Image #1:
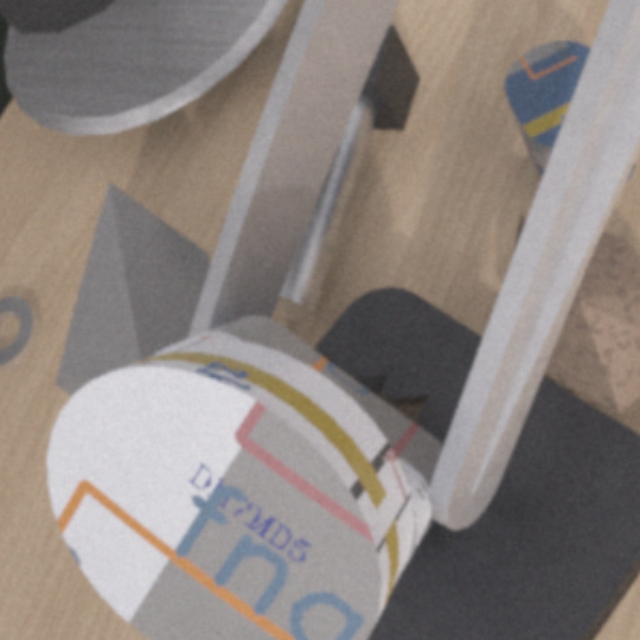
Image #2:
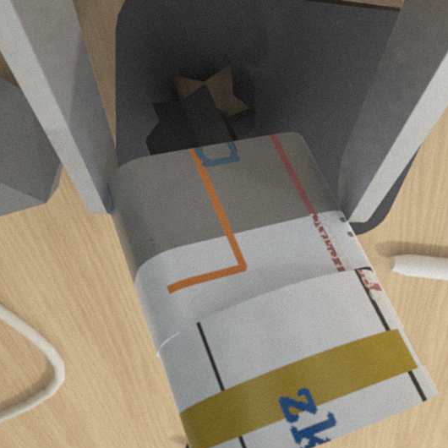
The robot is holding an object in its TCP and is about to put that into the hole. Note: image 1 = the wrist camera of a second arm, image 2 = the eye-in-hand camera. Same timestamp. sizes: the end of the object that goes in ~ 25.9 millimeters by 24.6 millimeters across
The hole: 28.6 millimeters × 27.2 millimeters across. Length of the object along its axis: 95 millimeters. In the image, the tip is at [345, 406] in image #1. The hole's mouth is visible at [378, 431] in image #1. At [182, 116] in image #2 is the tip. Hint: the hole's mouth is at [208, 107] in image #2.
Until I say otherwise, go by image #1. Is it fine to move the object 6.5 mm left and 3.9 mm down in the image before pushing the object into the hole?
No. That move goes the wrong way. Tilt the object's rear end 9° left and 31° up in the image, pivoting on its tip. Turn it 3° counterclockwise, as seen from its rear end. Shift the object 6.5 mm right and 3.9 mm down in the image. Then guide it straight in.
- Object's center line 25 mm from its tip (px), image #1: [318, 430]
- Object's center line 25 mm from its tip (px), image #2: [212, 184]
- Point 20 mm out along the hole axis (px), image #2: [207, 141]
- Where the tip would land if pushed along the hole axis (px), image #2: [184, 105]
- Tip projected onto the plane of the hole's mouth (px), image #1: [355, 415]
